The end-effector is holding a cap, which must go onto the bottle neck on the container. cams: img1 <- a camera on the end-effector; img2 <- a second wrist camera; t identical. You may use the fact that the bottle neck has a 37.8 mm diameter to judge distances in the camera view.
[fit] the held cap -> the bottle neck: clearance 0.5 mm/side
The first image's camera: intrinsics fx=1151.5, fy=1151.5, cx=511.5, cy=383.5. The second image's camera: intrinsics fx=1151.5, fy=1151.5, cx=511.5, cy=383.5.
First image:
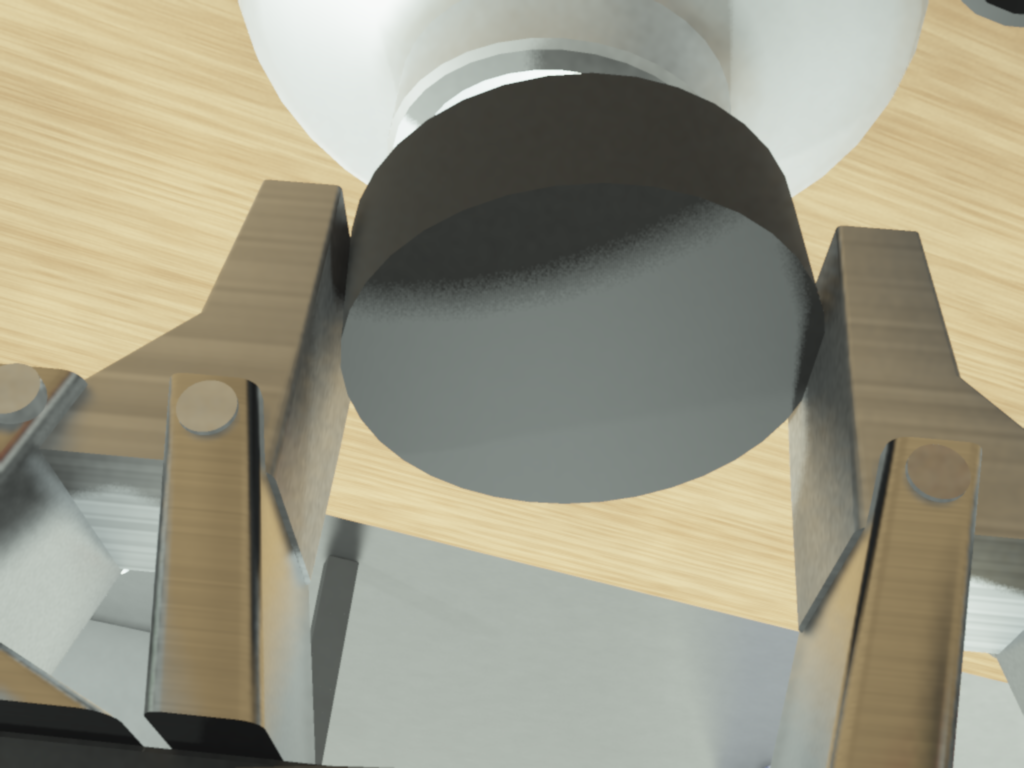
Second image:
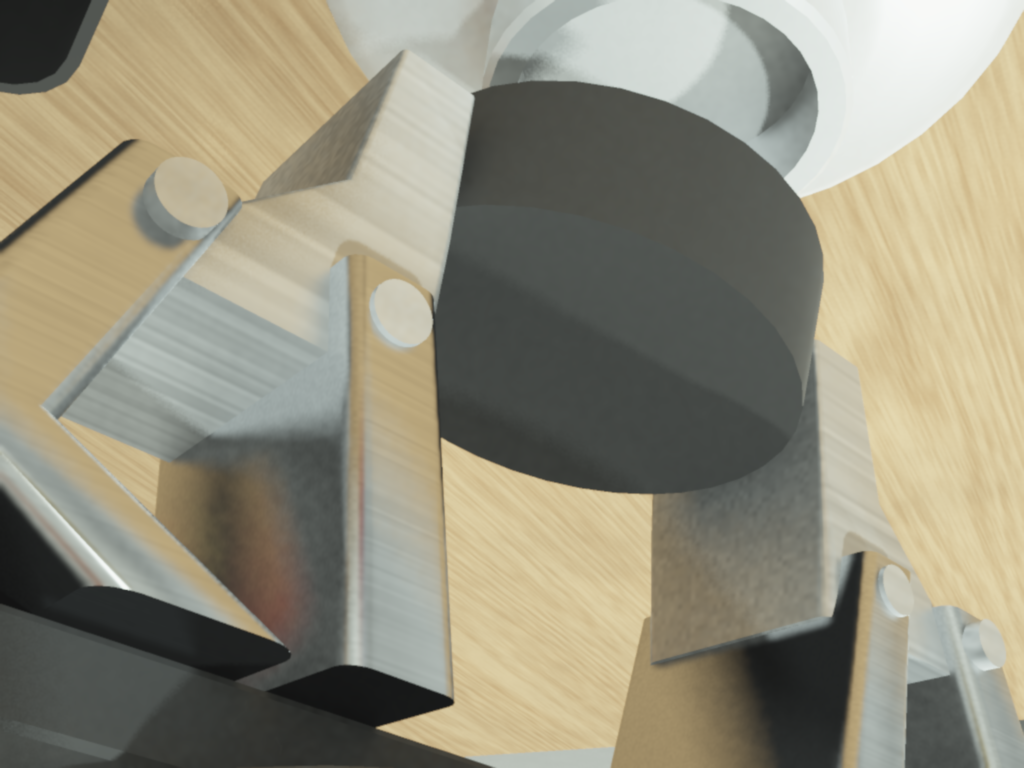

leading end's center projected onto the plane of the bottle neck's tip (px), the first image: (582, 141)
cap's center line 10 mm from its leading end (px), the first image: (578, 332)
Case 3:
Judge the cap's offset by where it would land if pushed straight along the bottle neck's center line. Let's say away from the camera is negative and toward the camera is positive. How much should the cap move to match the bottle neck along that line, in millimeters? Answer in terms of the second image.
+3 mm
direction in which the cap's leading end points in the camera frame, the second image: [0.27, -0.81, 0.52]
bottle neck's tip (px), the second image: (662, 120)
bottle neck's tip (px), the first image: (556, 178)
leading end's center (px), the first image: (572, 257)
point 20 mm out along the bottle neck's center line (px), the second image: (658, 271)
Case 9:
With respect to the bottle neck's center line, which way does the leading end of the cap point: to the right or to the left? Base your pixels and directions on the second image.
right
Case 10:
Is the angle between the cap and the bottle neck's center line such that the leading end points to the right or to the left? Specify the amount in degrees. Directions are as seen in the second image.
right, 10.4°
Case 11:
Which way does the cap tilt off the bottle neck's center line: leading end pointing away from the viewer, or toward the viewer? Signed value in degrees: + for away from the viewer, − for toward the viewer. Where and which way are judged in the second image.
-0.5
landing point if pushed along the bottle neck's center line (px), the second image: (604, 137)
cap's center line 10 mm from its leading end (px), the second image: (571, 333)
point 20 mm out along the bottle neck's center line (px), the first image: (540, 325)
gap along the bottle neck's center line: 16 mm
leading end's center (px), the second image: (596, 252)
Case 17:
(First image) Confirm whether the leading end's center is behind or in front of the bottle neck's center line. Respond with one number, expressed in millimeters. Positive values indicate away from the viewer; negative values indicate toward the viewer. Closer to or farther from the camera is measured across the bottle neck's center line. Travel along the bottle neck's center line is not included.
-6
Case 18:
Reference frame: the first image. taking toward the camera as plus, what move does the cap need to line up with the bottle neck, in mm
-6 mm
